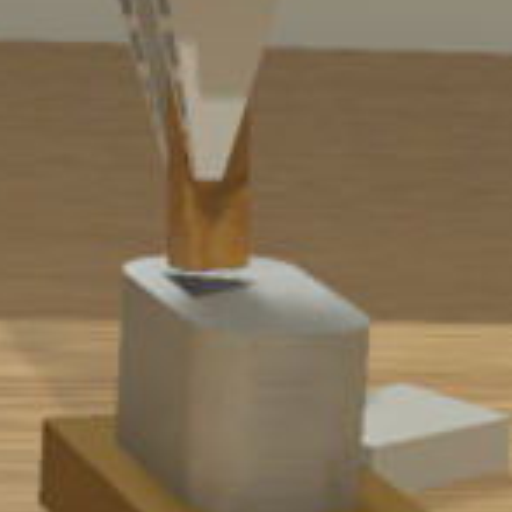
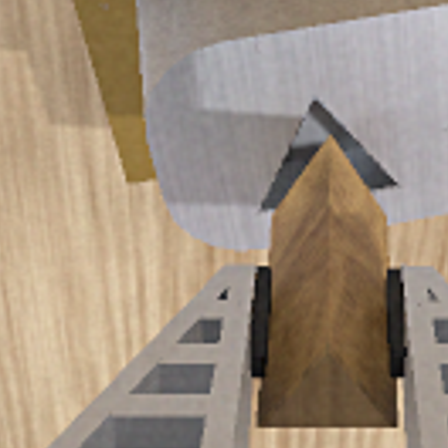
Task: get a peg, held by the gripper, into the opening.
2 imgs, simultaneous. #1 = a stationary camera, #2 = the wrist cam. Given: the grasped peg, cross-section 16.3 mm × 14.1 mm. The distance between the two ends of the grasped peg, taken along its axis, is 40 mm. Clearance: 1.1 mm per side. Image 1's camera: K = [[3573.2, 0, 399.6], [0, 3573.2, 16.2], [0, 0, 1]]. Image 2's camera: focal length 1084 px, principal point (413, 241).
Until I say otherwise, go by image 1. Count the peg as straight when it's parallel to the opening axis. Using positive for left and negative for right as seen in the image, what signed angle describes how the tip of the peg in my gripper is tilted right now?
-3°
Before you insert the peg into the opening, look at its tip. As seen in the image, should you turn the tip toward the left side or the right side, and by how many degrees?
The left side, 3 degrees
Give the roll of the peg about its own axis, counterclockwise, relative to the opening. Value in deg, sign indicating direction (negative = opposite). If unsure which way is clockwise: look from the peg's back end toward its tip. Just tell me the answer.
-7
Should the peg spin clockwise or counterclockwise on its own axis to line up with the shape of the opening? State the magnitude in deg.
counterclockwise, 7 degrees
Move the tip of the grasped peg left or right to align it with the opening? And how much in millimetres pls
right, 1.3 mm
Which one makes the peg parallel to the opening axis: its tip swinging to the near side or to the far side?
far side
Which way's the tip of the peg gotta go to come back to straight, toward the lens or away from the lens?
Away
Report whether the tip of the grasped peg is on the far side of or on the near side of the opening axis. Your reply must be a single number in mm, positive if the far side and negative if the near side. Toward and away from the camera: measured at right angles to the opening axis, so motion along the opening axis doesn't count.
-0.5
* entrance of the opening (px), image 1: (206, 283)
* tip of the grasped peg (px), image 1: (200, 269)
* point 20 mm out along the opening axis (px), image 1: (212, 180)
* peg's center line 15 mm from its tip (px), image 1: (200, 190)
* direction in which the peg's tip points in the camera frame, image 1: [0.00, 1.00, -0.01]
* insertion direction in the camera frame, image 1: [-0.06, 0.99, 0.16]
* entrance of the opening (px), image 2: (324, 167)
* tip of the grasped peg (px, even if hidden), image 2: (329, 187)
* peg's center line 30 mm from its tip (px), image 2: (328, 342)
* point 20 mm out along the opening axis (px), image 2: (351, 258)
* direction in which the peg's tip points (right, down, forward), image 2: [-0.05, -0.65, 0.76]
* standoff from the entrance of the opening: 2.9 mm
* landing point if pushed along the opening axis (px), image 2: (326, 175)
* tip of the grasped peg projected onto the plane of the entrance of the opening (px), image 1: (199, 284)
